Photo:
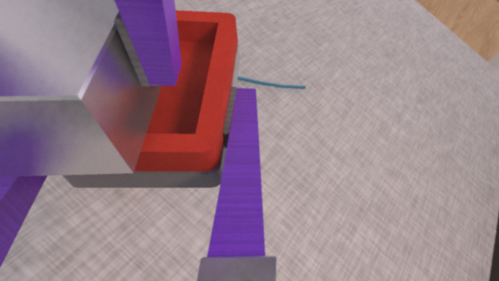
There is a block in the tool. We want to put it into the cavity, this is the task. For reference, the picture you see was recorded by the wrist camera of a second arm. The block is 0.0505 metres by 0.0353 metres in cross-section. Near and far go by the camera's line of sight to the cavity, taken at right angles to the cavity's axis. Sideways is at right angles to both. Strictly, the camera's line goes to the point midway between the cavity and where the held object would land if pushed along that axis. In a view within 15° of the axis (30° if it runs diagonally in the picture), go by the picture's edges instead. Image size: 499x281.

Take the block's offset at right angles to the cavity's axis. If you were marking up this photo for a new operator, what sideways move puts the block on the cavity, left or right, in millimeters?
Right, 18.0 mm
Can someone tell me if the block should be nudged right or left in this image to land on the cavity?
It should be nudged right.
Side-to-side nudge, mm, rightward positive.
18.0 mm
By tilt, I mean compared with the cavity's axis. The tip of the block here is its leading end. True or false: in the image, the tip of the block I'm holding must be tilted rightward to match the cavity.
False
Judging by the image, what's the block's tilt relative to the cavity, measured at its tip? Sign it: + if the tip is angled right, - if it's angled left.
2°
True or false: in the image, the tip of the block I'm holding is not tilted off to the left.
True
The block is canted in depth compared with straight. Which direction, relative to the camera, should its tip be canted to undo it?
Away from the camera
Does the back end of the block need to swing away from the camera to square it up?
No
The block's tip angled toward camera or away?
toward
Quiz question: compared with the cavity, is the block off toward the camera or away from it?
Toward it
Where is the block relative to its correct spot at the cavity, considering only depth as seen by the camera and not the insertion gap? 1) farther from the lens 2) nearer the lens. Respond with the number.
2
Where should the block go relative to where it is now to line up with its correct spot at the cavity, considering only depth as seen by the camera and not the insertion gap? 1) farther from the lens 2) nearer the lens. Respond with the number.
1
